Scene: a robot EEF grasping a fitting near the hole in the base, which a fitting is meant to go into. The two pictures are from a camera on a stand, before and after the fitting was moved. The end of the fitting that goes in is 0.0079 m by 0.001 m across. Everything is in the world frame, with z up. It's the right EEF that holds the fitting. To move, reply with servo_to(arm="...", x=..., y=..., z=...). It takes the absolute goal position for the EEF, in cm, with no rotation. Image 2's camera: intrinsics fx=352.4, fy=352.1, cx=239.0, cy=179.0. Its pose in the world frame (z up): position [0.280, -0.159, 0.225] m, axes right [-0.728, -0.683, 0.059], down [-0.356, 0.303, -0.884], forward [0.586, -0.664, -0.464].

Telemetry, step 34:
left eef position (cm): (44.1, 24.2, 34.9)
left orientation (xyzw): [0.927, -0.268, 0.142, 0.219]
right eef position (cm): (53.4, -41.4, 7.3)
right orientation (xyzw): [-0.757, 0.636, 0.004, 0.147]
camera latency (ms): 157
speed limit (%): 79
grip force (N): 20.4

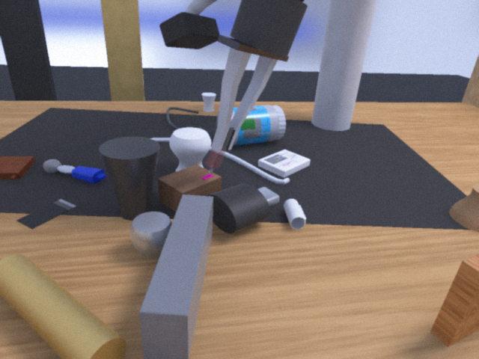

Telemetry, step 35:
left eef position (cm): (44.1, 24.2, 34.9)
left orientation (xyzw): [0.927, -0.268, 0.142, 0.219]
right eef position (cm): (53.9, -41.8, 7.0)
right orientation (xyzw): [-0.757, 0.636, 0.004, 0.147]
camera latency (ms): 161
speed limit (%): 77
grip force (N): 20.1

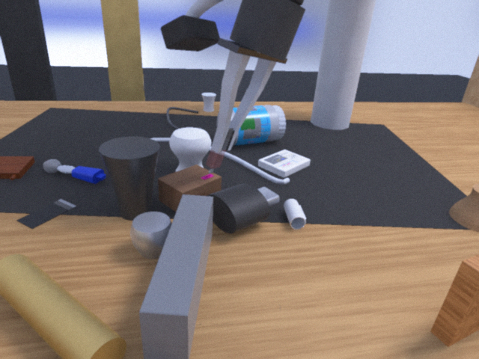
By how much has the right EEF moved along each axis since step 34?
(0.5, -0.4, -0.3)

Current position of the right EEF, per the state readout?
(53.9, -41.8, 7.0)
